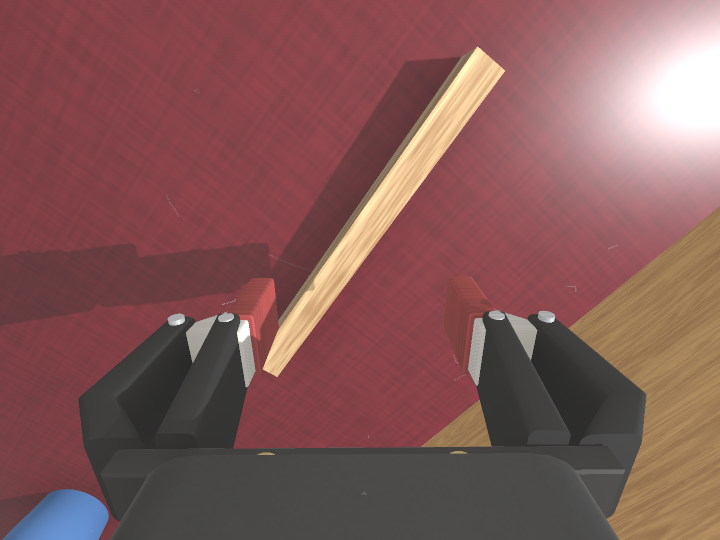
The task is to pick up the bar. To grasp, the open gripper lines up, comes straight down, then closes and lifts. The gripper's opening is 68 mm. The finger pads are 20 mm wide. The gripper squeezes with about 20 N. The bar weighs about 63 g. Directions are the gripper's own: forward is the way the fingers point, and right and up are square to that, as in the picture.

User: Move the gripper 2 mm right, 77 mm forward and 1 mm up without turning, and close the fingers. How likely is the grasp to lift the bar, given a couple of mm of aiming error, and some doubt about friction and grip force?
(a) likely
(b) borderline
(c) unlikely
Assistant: a
